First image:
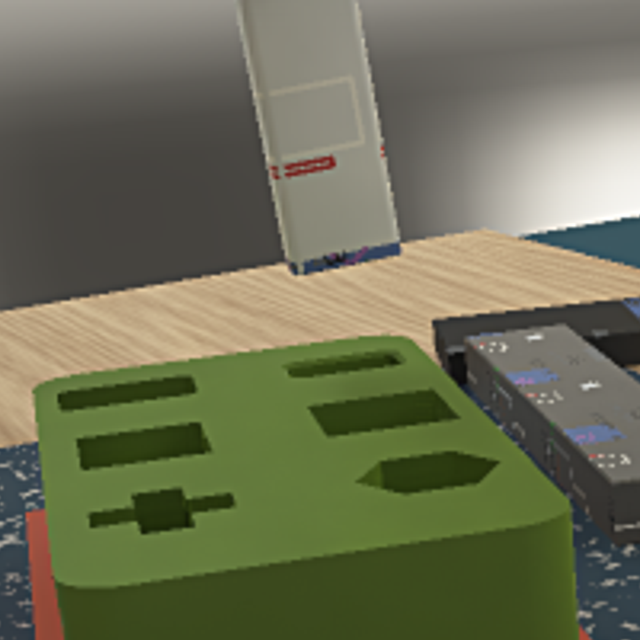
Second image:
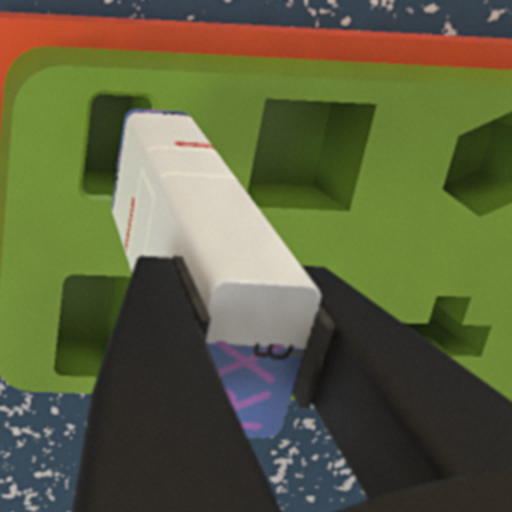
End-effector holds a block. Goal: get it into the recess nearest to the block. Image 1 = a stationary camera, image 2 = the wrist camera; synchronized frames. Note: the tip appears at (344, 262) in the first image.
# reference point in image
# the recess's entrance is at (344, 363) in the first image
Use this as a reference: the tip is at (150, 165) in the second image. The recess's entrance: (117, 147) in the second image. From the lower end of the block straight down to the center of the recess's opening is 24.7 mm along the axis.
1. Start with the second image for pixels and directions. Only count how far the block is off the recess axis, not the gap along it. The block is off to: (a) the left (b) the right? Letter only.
b
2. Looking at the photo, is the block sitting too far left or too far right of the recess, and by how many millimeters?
Too far right, 3 mm
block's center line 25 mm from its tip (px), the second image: (170, 207)
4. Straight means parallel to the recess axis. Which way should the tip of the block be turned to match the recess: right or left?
Left
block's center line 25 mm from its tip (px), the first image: (324, 155)
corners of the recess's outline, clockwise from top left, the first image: (285, 364), (392, 350), (404, 363), (294, 378)
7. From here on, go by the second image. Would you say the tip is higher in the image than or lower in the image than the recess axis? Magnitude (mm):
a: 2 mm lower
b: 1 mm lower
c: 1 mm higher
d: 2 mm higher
d
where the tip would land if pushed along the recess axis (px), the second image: (127, 139)
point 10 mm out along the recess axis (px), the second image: (125, 158)
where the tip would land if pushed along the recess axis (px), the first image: (355, 364)
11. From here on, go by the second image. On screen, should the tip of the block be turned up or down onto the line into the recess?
down
